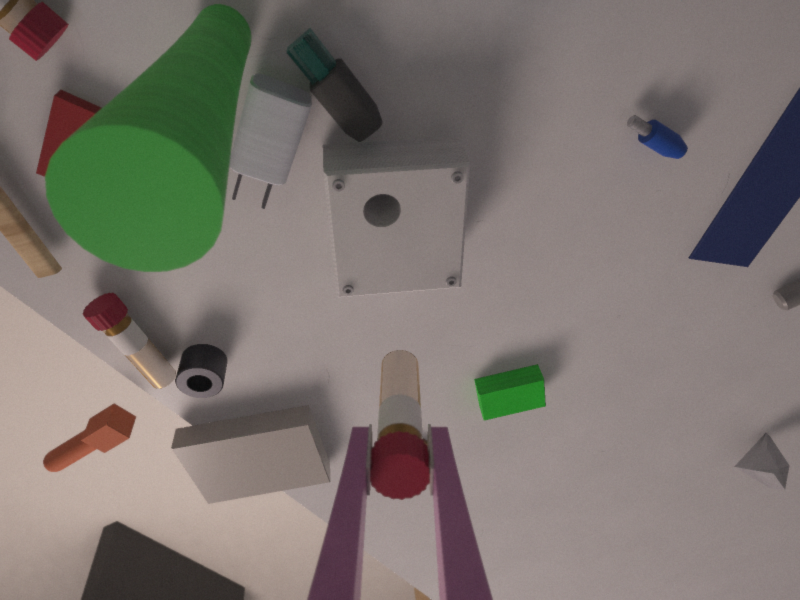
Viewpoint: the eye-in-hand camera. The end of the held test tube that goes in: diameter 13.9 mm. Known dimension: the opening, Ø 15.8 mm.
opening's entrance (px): [382, 210]
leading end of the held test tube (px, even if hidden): [399, 364]
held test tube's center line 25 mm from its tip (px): [399, 406]
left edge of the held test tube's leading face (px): [383, 366]
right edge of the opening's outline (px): [400, 207]
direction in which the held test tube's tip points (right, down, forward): [0.00, -0.45, 0.89]
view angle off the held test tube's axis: 34°
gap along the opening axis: 58.5 mm
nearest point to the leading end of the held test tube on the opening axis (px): [398, 298]
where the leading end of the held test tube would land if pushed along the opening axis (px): [384, 272]
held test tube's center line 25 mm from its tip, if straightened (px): [408, 417]

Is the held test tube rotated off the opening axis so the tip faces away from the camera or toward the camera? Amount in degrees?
13° away

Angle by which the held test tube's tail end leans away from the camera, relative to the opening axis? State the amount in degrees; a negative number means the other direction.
-13

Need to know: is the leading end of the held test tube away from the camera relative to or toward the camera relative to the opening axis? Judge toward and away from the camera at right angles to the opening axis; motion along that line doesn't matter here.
away

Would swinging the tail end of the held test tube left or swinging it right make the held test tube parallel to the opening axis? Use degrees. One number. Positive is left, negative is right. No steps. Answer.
-5

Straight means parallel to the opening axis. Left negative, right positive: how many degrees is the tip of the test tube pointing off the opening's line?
5°
